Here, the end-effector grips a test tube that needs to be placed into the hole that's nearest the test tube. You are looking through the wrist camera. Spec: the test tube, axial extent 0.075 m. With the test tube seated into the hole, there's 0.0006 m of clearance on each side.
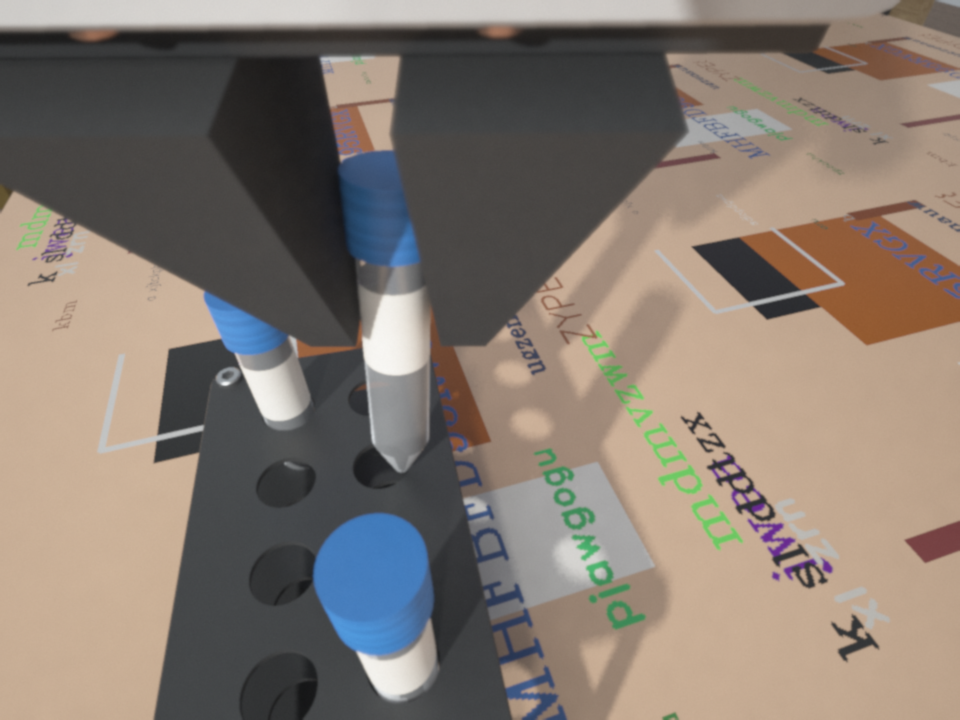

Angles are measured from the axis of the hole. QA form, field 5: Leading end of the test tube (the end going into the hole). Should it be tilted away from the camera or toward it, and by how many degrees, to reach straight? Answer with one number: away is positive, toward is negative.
2.3°
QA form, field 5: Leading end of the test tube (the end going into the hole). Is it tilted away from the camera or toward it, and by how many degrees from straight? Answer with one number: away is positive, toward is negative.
-2.3°
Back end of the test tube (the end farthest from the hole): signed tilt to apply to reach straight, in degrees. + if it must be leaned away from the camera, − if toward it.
-2.3°
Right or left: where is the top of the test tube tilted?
right
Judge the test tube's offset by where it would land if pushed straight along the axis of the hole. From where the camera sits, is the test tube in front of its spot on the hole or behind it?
in front
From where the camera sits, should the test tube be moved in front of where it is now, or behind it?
behind
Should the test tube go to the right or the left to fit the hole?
It should go to the left.
